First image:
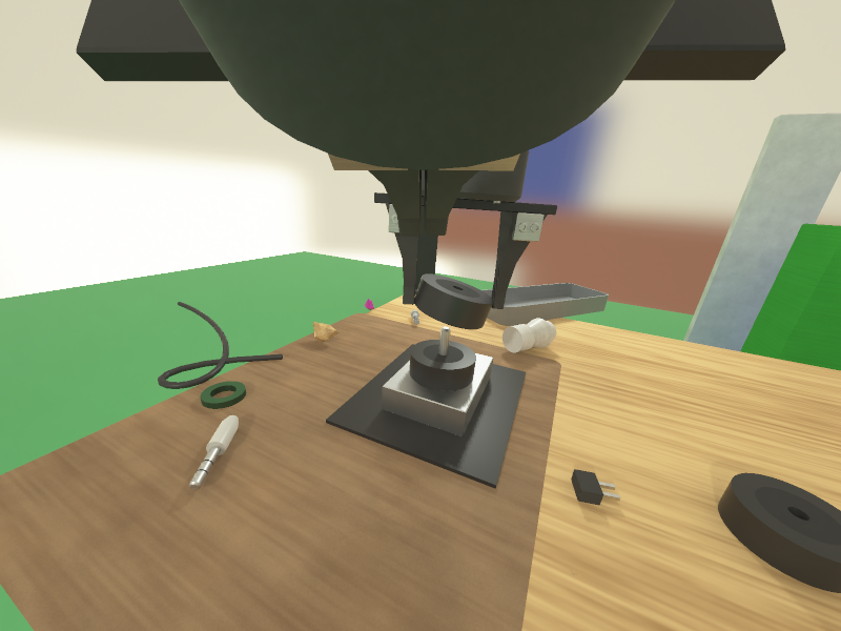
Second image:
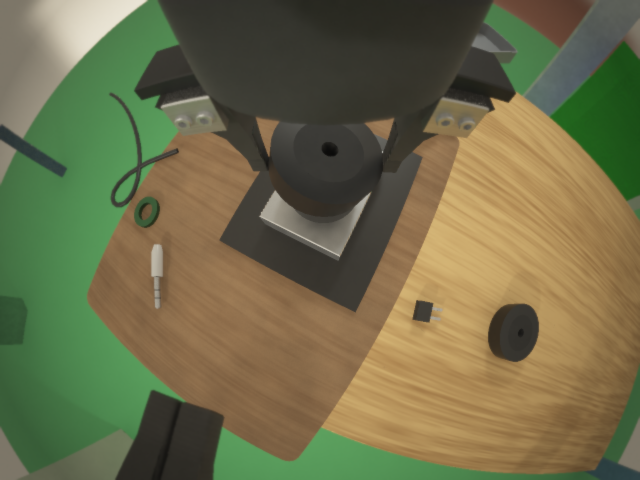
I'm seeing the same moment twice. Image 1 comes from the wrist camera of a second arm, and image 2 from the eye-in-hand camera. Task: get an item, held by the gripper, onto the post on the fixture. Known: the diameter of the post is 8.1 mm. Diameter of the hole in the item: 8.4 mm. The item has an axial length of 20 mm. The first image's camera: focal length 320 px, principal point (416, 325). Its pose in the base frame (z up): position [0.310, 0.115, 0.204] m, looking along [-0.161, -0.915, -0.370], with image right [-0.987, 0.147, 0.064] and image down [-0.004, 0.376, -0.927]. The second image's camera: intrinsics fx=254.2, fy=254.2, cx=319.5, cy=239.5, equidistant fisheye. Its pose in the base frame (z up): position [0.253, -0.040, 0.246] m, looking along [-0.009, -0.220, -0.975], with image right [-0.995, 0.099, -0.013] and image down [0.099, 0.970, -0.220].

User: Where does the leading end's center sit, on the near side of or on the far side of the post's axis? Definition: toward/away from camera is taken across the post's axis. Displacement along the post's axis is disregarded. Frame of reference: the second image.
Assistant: Near side
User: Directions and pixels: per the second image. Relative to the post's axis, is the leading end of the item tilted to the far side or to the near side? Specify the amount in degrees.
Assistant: Far side, 1 deg
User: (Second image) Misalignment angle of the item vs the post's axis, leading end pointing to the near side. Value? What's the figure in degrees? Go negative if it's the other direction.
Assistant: -1
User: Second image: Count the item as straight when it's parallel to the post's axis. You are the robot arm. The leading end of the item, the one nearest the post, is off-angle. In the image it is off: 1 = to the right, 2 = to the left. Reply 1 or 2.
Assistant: 2
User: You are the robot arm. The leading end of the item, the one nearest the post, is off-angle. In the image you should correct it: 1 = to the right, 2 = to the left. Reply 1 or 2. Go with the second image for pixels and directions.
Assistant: 1
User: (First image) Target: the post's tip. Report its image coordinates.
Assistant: (445, 327)
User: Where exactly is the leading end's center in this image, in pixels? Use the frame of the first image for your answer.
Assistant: (448, 312)
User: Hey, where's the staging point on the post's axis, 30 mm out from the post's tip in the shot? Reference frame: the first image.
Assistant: (449, 292)
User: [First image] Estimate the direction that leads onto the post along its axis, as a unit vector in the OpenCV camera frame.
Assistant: [-0.06, 0.93, 0.37]
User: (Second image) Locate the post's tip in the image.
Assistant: (323, 161)
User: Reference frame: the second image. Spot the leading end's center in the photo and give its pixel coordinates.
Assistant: (320, 168)
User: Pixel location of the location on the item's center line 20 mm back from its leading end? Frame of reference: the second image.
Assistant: (329, 149)
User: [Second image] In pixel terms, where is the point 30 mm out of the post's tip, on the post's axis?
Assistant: (323, 133)
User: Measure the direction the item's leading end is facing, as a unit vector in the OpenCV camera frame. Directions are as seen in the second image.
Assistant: [-0.23, 0.20, 0.95]
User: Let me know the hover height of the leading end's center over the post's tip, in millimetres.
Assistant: 18.5 mm
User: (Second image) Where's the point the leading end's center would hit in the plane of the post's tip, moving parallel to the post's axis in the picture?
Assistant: (320, 182)
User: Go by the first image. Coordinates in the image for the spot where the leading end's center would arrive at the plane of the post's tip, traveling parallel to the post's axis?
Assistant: (446, 334)
